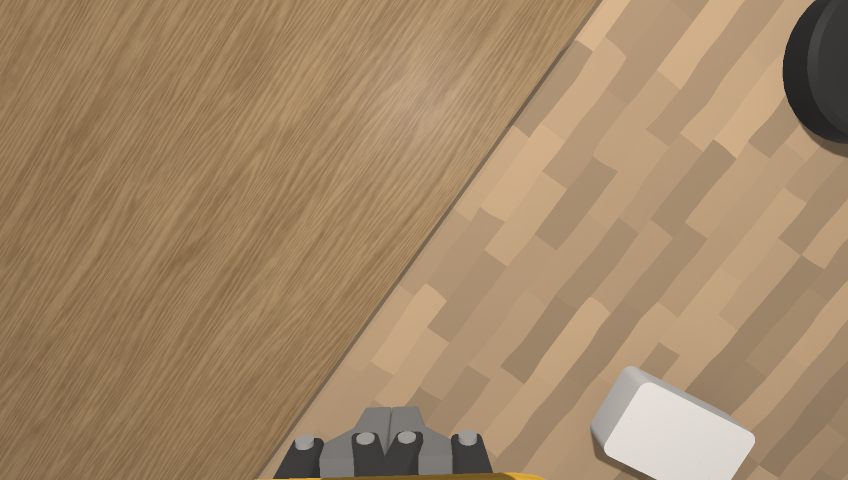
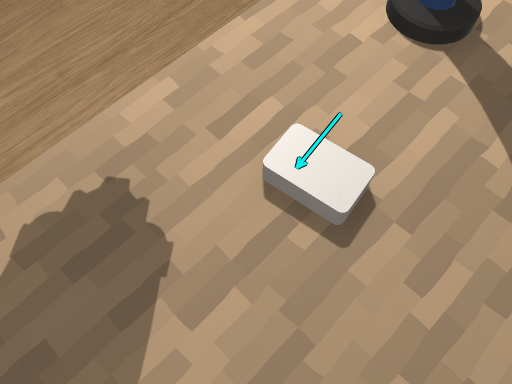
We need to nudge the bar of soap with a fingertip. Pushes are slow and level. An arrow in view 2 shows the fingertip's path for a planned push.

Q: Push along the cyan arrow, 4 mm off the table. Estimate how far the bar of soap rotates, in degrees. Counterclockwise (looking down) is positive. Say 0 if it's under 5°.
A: 31
